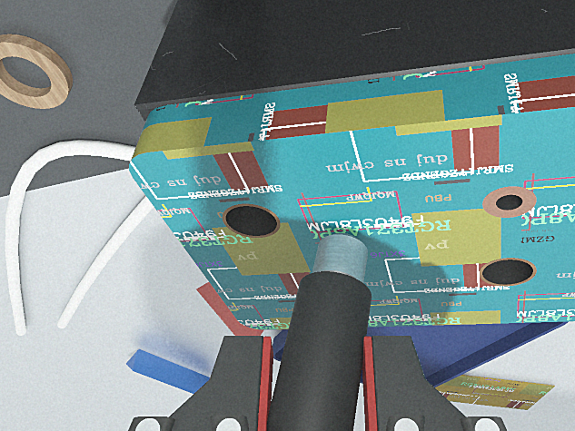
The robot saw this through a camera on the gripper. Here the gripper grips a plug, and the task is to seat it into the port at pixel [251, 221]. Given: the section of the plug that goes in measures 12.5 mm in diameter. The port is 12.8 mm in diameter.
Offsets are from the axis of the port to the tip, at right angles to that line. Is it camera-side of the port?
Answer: No.
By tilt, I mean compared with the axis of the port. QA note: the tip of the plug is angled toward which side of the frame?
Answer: Right
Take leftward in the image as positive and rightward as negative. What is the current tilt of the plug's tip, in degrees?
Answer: -6°
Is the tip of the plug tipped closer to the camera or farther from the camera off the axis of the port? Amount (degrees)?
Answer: 1° farther
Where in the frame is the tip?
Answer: (344, 243)
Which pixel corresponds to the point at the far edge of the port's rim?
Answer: (251, 235)
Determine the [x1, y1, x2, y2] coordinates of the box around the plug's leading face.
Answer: [327, 232, 361, 253]
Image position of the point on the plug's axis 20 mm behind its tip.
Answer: (330, 314)
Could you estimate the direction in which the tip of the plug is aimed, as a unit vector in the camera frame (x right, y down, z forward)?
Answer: [0.18, -0.73, 0.66]
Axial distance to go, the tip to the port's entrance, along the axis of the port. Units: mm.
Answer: 2 mm
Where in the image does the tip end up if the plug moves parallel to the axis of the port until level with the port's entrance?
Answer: (344, 238)
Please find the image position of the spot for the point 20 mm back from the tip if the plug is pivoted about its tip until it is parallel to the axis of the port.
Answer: (339, 317)
